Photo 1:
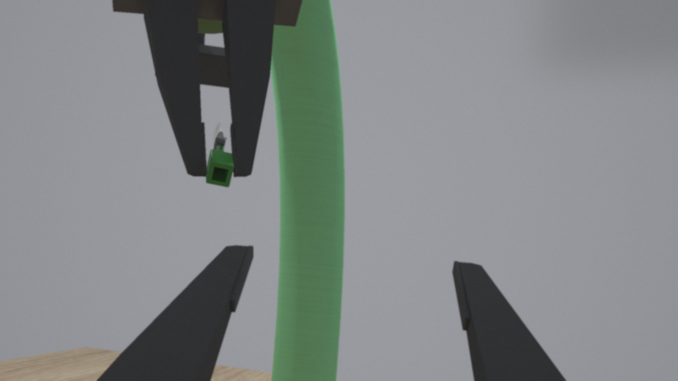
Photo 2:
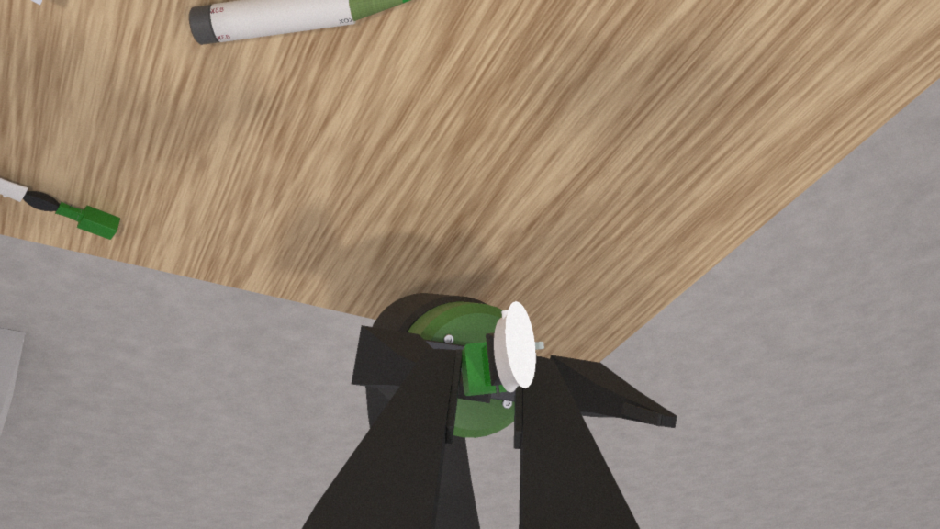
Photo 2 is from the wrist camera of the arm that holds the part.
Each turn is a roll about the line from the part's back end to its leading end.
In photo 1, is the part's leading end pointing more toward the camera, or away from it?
Toward
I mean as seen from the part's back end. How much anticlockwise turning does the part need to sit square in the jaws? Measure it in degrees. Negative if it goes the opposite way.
-10
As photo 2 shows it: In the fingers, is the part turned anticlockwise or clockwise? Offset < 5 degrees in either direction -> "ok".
Anticlockwise
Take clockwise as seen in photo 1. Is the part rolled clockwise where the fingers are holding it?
Yes
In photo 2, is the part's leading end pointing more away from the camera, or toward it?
Away
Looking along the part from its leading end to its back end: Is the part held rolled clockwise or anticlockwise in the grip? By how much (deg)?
10 degrees clockwise
